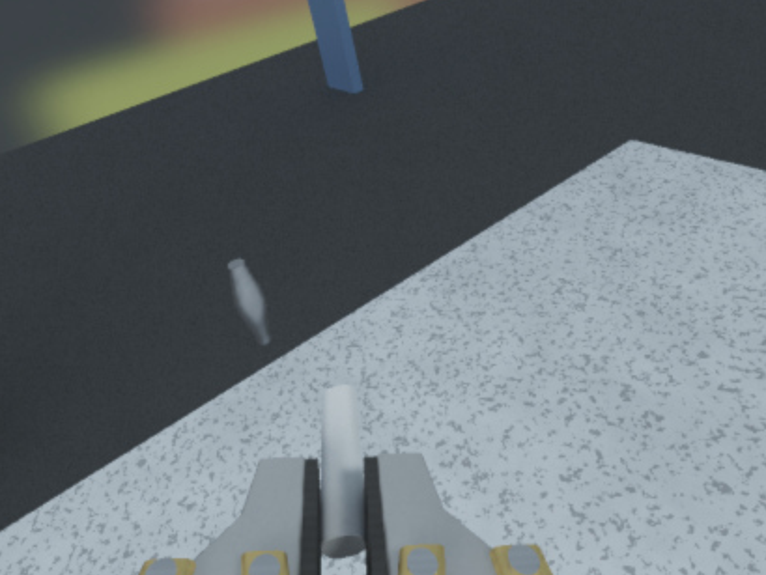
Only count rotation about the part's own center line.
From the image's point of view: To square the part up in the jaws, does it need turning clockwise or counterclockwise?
Clockwise
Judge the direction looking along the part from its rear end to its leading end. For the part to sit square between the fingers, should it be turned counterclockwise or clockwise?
Clockwise
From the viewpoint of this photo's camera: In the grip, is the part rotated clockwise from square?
No
